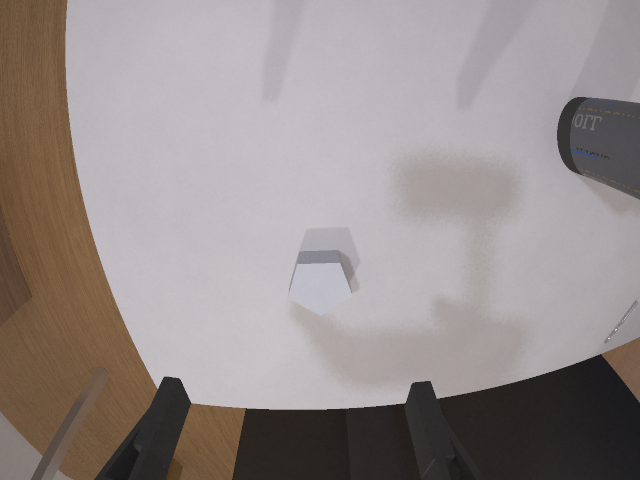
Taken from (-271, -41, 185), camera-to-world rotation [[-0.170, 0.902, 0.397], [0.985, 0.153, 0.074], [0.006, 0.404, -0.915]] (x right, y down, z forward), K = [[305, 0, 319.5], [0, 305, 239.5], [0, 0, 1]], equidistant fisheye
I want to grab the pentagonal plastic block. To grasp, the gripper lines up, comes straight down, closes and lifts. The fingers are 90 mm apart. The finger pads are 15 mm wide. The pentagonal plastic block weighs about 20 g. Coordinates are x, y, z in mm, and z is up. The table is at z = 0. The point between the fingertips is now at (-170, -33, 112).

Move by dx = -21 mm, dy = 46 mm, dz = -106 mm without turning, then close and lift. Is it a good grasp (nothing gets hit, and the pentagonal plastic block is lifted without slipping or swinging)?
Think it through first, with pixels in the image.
Open fingertips: (309, 252) and (440, 251)
Their height above the table: 7 mm
Way in: a finger hits the pentagonal plastic block at (297, 263).
Answer: No.

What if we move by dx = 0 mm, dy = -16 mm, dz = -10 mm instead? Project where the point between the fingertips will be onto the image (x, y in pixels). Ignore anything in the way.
(257, 376)

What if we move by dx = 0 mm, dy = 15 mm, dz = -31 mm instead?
(330, 351)

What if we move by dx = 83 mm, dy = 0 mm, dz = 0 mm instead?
(278, 474)

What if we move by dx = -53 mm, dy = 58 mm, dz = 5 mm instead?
(493, 317)

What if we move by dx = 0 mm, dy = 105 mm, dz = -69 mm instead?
(463, 317)

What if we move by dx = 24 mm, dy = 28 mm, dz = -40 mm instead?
(344, 371)

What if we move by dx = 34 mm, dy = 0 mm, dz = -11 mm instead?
(287, 420)

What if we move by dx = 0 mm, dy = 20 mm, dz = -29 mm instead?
(341, 354)
